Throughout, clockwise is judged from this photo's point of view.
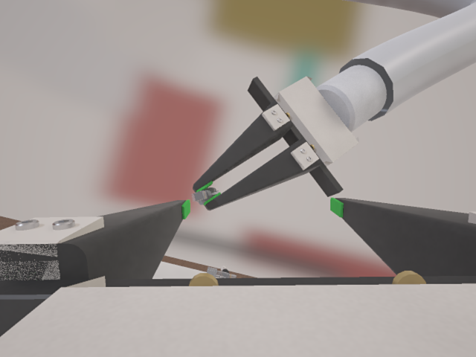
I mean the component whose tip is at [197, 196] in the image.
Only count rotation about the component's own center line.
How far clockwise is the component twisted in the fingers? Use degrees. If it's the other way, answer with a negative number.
20

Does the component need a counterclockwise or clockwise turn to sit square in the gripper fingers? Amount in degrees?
counterclockwise, 20 degrees

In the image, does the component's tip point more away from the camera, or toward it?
toward
